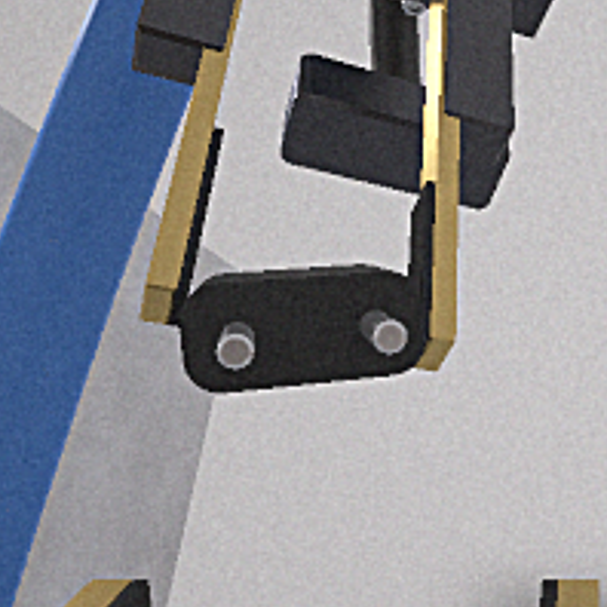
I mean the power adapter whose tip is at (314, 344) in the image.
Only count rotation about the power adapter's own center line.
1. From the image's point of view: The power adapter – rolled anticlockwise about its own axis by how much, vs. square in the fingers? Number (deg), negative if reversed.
+16.2
